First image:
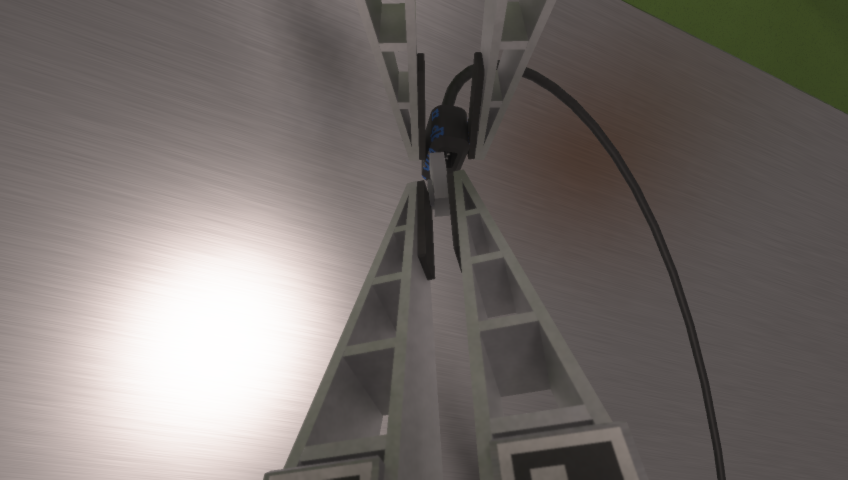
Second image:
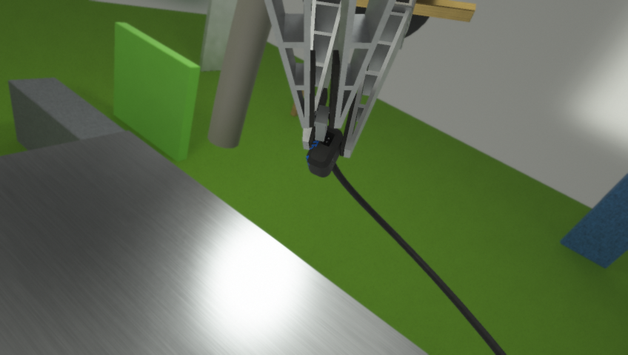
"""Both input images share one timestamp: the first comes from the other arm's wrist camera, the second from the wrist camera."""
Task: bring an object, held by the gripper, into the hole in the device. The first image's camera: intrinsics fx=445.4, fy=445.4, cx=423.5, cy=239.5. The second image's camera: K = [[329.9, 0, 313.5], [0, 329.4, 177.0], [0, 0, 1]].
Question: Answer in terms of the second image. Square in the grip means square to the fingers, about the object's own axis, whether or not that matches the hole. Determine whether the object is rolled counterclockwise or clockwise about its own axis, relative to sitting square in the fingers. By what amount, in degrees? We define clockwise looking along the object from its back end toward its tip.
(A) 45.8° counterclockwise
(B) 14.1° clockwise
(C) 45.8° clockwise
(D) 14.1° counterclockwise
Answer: B
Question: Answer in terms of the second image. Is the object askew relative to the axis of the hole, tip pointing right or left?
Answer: left
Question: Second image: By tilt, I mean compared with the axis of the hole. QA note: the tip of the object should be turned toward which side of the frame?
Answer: Right
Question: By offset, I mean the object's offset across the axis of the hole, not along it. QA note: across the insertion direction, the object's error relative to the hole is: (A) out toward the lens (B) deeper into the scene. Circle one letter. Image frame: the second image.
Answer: B
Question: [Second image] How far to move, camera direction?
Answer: 2.1 mm toward the camera.
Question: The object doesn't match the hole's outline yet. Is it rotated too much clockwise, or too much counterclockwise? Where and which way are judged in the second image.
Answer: It's rotated too much counterclockwise.
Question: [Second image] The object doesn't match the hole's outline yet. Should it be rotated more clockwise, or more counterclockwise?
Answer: It should be rotated more clockwise.
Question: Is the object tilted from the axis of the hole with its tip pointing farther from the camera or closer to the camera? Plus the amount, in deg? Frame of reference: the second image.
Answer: closer, 0.9°
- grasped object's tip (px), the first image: [436, 159]
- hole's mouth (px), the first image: [447, 159]
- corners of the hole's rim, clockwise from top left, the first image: [443, 150], [458, 153], [452, 168], [437, 166]
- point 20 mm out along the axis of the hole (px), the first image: [449, 211]
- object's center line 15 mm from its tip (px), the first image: [441, 196]
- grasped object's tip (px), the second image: [320, 134]
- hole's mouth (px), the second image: [327, 138]
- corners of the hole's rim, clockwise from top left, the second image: [326, 130], [335, 134], [328, 147], [319, 143]
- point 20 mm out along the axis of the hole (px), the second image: [326, 118]
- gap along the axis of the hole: 0.9 mm
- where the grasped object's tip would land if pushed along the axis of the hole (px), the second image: [320, 135]
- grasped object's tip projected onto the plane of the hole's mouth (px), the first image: [436, 157]
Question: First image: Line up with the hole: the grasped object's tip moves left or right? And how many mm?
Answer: right, 3.5 mm
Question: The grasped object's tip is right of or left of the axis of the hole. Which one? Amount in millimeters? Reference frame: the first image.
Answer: left, 3.5 mm
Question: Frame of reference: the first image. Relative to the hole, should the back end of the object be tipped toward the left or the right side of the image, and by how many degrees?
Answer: Toward the left side, 5.0 degrees
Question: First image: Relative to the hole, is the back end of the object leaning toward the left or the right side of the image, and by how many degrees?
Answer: Toward the right side, 5.0 degrees
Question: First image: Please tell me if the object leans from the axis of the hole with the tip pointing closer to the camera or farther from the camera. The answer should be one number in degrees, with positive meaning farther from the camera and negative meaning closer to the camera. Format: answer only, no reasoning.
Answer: +2.3
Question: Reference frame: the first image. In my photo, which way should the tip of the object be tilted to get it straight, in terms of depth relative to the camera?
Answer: Toward the camera
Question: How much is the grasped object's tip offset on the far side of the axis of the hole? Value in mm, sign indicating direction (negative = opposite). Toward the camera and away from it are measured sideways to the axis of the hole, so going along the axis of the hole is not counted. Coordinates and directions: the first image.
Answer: -1.2
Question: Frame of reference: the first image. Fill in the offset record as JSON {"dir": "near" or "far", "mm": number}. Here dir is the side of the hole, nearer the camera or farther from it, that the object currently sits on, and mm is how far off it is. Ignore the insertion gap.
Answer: {"dir": "near", "mm": 1.2}
